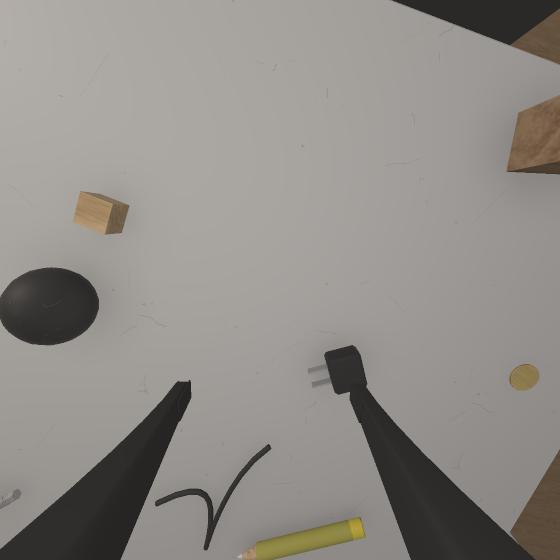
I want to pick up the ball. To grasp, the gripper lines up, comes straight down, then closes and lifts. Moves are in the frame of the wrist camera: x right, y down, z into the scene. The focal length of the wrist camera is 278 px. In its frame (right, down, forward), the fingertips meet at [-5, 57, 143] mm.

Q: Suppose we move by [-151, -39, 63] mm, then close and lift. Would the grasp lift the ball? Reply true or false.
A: true

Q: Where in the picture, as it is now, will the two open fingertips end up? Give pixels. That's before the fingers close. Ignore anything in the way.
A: [15, 302] and [127, 304]

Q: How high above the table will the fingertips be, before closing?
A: 8 mm

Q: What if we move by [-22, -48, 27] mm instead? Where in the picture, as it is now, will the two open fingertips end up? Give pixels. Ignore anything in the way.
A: [169, 292] and [304, 294]

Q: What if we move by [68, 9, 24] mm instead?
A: [317, 386] and [452, 388]

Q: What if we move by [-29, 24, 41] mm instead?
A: [167, 401] and [291, 402]

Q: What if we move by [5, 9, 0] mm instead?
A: [201, 405] and [360, 407]

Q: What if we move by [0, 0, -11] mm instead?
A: [183, 397] and [355, 399]

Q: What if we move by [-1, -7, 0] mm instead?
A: [190, 375] and [348, 377]

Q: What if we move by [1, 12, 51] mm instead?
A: [215, 377] and [332, 379]

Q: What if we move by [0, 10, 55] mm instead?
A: [215, 372] and [330, 374]
